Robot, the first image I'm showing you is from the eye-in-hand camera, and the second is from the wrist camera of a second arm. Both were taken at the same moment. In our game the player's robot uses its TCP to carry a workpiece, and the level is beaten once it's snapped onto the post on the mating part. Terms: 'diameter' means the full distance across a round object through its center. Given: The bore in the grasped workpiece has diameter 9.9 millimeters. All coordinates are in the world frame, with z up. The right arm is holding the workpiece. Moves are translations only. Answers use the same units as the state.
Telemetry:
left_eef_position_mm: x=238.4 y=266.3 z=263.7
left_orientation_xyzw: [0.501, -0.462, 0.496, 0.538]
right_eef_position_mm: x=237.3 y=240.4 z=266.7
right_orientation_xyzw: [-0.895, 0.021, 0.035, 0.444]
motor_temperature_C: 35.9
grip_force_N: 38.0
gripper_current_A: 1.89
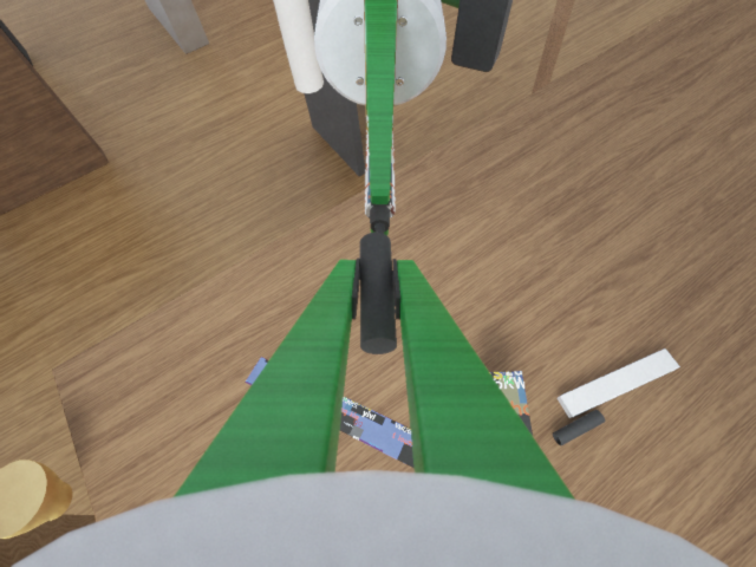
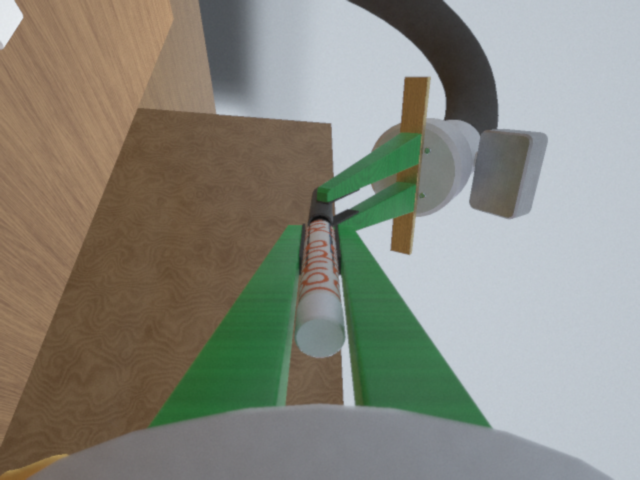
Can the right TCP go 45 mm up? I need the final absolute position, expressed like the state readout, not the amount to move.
x=237.3 y=240.4 z=311.7
